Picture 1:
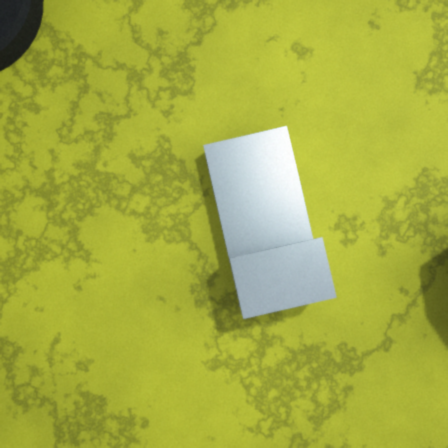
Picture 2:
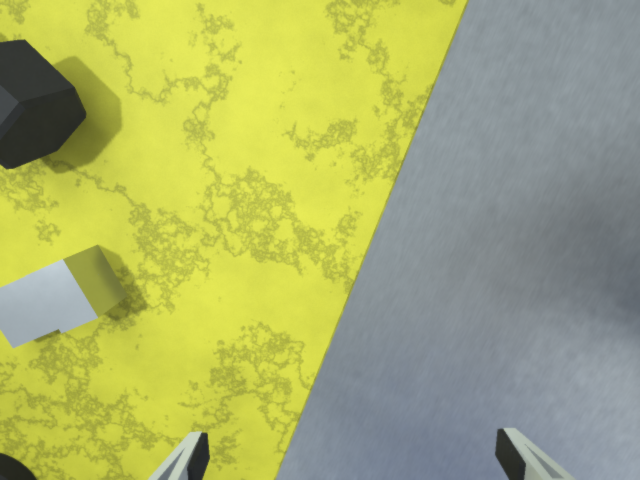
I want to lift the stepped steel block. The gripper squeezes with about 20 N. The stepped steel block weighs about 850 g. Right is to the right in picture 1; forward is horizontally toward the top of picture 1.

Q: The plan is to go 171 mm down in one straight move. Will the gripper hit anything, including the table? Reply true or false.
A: true
